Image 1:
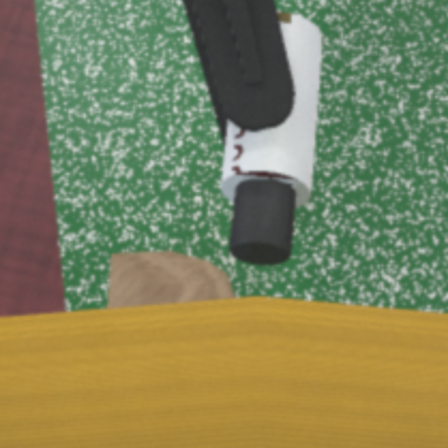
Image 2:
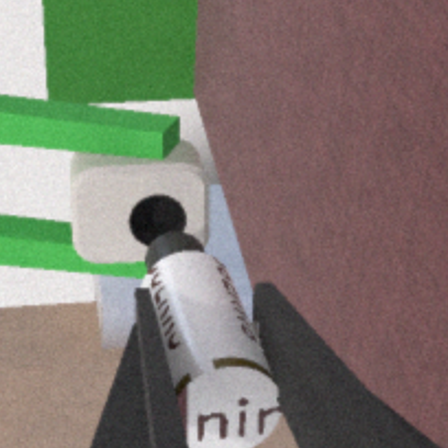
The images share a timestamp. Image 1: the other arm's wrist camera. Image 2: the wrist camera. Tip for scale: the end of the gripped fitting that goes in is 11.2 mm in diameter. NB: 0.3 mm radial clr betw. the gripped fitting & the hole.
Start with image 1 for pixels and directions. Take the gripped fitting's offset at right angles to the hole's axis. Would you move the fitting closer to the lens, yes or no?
Yes

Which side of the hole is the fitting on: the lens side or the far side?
the far side

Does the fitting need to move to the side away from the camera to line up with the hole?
No

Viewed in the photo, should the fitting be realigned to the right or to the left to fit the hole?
Right

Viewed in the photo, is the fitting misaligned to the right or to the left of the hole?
Left

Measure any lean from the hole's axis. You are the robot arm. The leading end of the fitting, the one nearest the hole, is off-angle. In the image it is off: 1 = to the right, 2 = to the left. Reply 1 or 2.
2

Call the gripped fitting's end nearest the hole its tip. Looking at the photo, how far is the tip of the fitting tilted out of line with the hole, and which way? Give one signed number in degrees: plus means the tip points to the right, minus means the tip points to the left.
-5°

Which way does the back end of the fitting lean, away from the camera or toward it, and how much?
Away from the camera, 4 degrees.

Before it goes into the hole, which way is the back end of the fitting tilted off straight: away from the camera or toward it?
The back end is tilted 4° away from the camera.
